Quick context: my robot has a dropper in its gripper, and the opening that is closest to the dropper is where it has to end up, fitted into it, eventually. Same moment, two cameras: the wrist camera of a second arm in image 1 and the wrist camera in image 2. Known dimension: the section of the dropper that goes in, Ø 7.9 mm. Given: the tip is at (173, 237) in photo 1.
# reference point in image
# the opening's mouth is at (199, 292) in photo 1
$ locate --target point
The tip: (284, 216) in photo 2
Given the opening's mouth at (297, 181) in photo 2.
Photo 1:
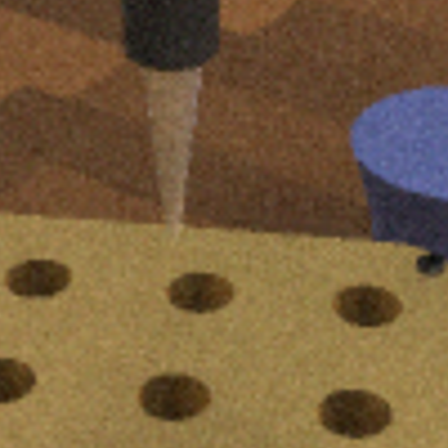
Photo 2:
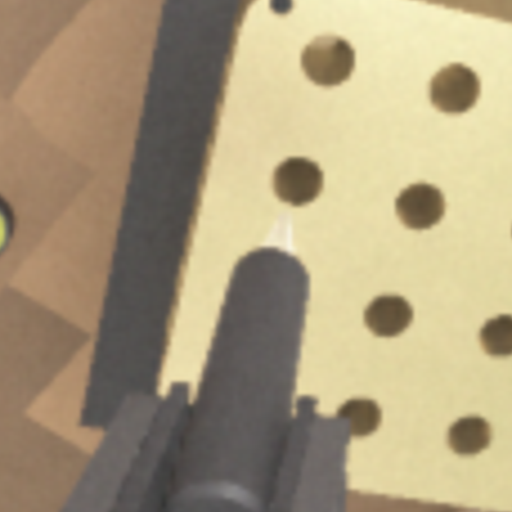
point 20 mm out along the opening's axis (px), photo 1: (199, 165)
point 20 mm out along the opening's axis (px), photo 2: (302, 227)
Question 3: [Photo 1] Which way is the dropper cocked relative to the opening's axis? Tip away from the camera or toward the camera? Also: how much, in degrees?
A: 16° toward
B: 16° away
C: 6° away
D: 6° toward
D
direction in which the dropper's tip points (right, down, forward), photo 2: [-0.02, -0.36, 0.93]
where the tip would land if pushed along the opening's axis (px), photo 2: (283, 199)
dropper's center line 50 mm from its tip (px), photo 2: (253, 360)
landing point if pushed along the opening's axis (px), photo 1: (174, 282)
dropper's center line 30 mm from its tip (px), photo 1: (170, 23)
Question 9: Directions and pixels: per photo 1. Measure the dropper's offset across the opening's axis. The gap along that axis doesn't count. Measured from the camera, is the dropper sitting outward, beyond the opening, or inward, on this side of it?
Outward
